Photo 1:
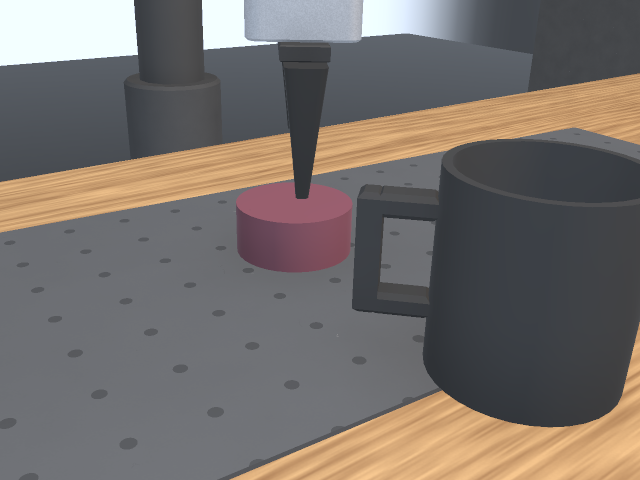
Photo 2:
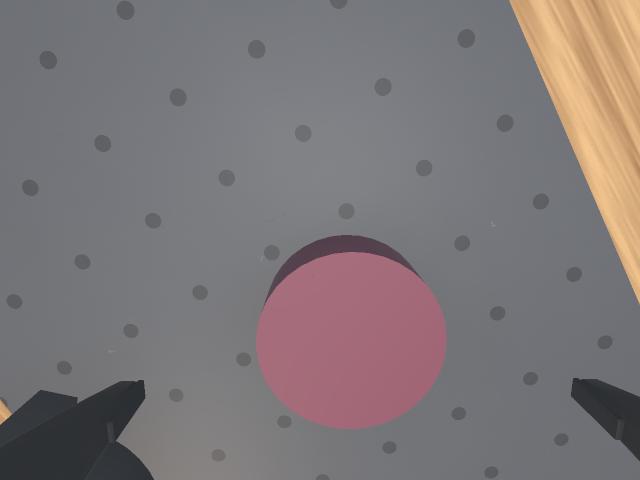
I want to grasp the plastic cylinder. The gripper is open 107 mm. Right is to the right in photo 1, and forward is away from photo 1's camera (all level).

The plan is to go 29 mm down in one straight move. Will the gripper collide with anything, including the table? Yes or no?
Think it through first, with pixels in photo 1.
Path of the gripper's tip: (296, 157) to (295, 213)
Height above the table: 48 mm to 19 mm
Nothing is in the way.
Answer: No
